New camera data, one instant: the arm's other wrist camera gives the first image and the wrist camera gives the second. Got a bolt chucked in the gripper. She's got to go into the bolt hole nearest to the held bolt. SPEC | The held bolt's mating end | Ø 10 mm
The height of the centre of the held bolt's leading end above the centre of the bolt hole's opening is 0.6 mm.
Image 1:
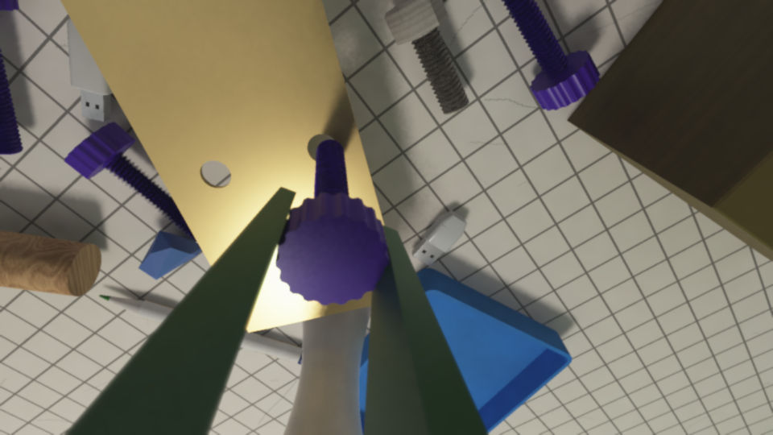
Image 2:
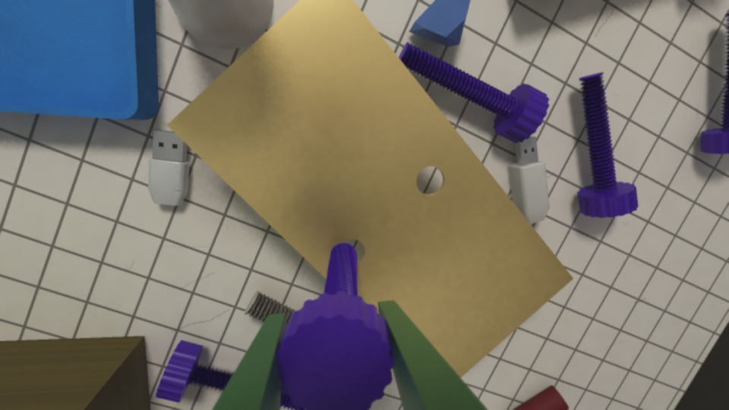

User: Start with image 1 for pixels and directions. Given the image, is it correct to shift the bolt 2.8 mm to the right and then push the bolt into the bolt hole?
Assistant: Not yet. That move goes the wrong way. Swing the bolt's tail end 6° to the left, pivoting on its tip. Move the bolt 2.8 mm to the left. Then slide it straight in.
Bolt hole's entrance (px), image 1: (322, 148)
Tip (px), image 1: (330, 152)
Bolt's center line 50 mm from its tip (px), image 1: (332, 227)
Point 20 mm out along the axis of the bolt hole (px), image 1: (316, 170)
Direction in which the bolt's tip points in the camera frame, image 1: [-0.15, -0.50, 0.85]
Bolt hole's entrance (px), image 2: (351, 252)
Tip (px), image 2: (343, 254)
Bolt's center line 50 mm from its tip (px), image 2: (338, 329)
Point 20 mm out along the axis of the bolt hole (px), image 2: (356, 273)
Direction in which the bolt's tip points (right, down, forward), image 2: [-0.04, -0.21, 0.98]
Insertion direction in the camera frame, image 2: [-0.14, -0.20, 0.97]
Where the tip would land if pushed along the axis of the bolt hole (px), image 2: (343, 253)
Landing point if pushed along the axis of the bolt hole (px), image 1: (330, 151)
